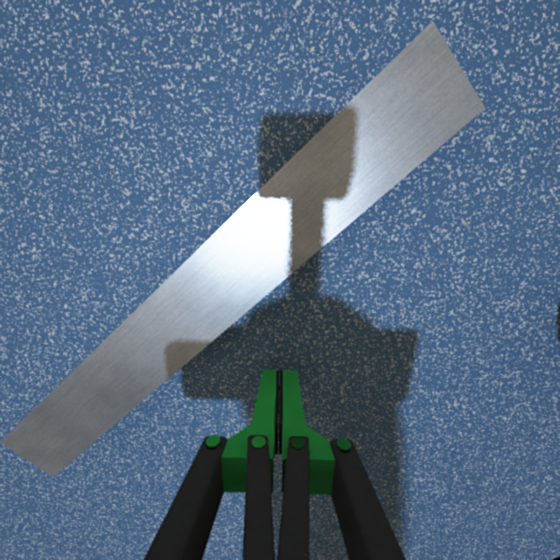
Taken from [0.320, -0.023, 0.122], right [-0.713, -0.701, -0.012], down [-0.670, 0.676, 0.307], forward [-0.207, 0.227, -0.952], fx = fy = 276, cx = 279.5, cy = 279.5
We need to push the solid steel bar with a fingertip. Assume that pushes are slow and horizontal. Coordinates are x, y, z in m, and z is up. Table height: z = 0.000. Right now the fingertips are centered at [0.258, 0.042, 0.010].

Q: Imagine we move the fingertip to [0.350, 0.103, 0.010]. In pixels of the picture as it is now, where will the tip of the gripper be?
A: [48, 343]

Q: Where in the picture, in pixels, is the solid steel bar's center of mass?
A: [197, 303]

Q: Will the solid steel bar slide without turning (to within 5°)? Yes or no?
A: No

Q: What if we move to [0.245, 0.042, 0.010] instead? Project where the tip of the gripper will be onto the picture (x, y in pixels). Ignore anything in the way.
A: [298, 399]
